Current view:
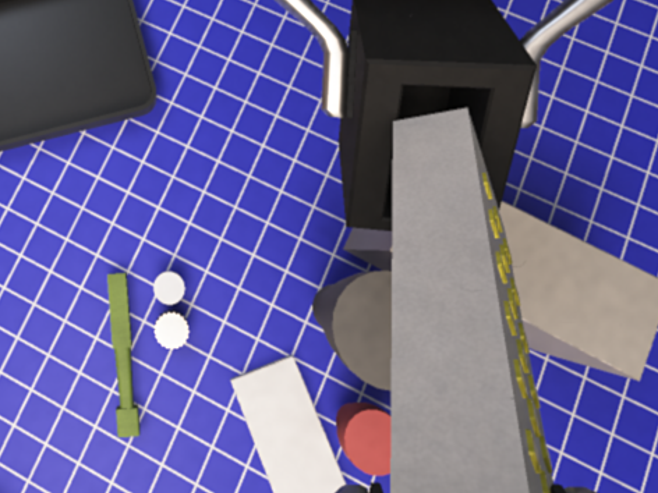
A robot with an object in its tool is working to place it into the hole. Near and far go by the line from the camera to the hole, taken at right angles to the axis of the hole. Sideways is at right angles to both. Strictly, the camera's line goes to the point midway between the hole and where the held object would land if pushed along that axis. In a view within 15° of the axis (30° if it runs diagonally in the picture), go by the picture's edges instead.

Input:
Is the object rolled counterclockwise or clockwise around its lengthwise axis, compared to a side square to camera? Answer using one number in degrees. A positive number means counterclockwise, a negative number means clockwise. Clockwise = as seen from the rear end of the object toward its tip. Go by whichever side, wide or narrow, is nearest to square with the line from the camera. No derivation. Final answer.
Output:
+9
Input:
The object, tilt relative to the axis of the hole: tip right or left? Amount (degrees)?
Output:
7° right
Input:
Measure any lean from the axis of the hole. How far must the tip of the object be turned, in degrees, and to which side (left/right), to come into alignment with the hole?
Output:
7 degrees, left
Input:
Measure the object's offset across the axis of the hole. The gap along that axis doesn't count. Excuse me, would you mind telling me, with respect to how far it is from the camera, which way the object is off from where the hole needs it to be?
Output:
Too far from the camera
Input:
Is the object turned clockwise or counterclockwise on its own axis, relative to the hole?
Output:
counterclockwise
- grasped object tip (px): (450, 177)
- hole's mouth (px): (433, 159)
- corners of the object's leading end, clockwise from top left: (393, 121), (467, 107), (505, 231), (435, 237)
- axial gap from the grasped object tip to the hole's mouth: 3 mm
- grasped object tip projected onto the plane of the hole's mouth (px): (447, 169)
